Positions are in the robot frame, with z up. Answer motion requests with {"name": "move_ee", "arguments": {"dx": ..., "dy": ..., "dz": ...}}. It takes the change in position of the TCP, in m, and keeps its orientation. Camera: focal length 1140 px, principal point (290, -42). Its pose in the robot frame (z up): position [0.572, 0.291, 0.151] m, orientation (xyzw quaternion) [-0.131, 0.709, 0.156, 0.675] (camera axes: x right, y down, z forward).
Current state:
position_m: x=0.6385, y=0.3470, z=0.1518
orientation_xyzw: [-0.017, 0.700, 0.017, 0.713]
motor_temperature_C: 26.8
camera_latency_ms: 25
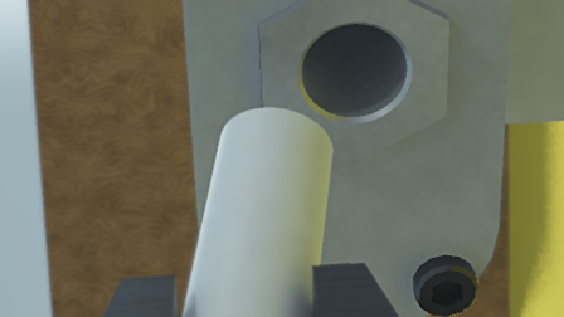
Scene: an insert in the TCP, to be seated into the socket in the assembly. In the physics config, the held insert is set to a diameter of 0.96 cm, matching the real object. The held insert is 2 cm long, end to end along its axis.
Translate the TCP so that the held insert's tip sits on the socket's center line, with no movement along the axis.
{"name": "move_ee", "arguments": {"dx": 0.0000, "dy": -0.0001, "dz": -0.0079}}
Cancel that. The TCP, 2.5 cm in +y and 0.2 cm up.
{"name": "move_ee", "arguments": {"dx": 0.0000, "dy": 0.0250, "dz": 0.0020}}
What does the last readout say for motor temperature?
26.8 C
